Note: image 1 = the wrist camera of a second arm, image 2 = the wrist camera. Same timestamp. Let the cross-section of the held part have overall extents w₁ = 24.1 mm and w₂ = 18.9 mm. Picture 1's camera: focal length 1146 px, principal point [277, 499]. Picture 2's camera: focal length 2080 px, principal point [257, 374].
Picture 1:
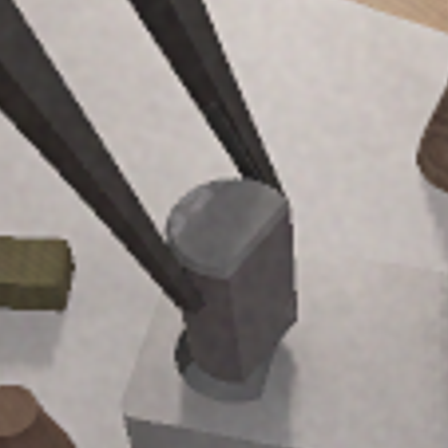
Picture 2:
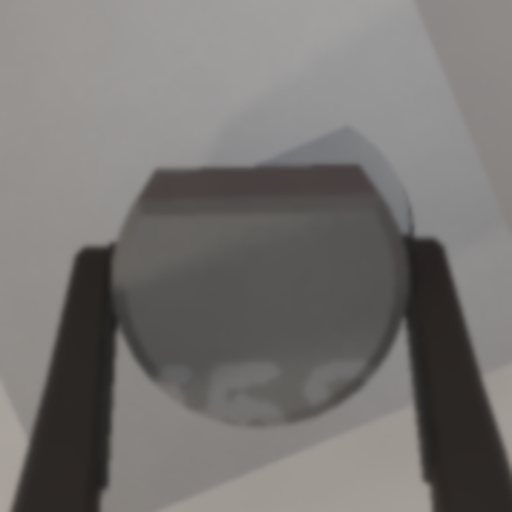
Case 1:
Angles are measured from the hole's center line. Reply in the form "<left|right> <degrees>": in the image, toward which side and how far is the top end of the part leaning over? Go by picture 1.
left 2
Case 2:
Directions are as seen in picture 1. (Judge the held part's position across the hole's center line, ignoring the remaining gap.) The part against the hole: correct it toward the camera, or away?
toward the camera
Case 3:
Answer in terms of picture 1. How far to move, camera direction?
1.2 mm toward the camera.
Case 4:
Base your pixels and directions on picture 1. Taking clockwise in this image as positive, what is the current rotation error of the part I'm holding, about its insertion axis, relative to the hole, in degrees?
+22°
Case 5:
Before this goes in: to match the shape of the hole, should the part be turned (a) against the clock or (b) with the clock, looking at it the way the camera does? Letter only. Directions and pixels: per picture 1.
a
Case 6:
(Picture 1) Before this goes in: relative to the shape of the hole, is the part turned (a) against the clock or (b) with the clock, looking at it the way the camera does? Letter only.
b
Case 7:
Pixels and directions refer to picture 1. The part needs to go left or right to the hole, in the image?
Left
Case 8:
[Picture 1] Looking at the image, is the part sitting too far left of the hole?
No
